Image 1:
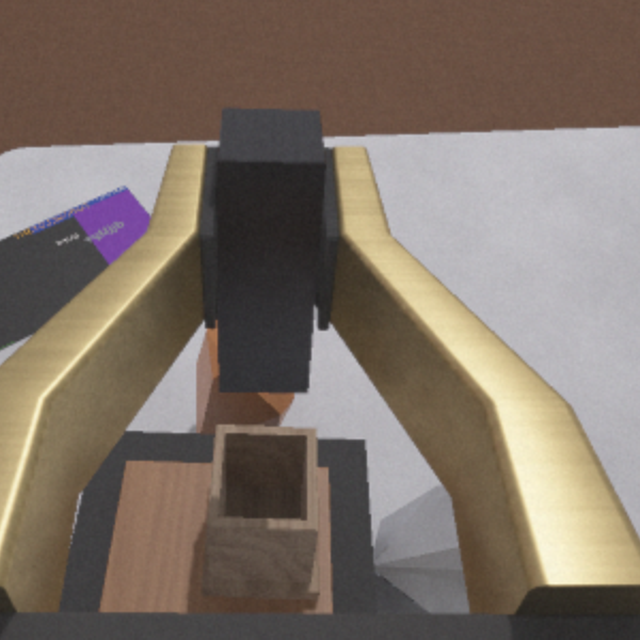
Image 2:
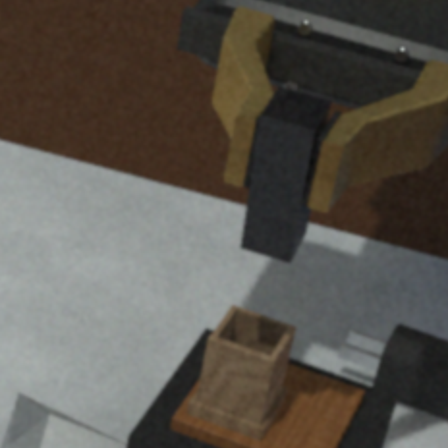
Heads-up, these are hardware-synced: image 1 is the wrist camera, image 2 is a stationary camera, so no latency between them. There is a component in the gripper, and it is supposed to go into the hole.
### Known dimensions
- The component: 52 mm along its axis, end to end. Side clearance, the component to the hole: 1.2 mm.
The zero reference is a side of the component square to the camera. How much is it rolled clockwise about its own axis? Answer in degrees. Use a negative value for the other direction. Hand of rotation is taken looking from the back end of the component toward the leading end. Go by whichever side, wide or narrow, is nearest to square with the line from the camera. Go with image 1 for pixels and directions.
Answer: -1
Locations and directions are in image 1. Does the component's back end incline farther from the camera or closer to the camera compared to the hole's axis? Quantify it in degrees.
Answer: farther, 9°
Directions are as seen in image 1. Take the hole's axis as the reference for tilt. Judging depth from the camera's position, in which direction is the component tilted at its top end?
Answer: Away from the camera's position
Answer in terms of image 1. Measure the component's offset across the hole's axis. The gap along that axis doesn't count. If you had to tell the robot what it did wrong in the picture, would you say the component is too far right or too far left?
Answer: I'd say it's too far left.
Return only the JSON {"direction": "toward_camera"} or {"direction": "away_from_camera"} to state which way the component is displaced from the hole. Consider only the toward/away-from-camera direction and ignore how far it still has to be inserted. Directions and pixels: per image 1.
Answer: {"direction": "away_from_camera"}
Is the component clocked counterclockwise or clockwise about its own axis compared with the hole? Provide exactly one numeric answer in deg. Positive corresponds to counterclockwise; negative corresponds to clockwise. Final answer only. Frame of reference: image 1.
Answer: +2
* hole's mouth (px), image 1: (264, 474)
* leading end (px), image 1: (263, 359)
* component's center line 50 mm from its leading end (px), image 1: (271, 143)
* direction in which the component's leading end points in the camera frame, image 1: [-0.03, 0.86, 0.50]
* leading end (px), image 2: (273, 240)
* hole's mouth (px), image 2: (253, 332)
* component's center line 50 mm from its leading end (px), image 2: (295, 113)
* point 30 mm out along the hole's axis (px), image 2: (269, 258)
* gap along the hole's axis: 39.2 mm
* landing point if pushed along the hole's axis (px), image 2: (251, 338)
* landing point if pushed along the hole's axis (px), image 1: (261, 458)
